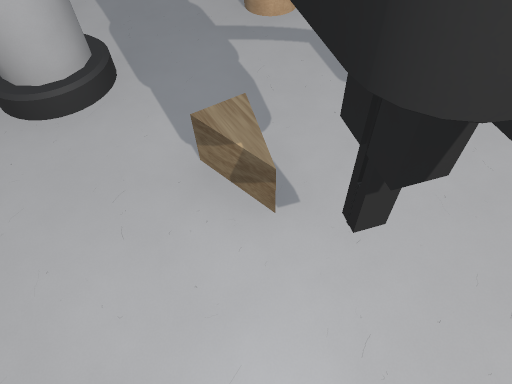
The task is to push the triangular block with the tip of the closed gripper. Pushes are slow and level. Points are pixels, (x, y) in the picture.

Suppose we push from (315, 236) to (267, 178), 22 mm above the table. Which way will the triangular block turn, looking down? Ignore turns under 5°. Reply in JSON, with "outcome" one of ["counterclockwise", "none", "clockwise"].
{"outcome": "none"}
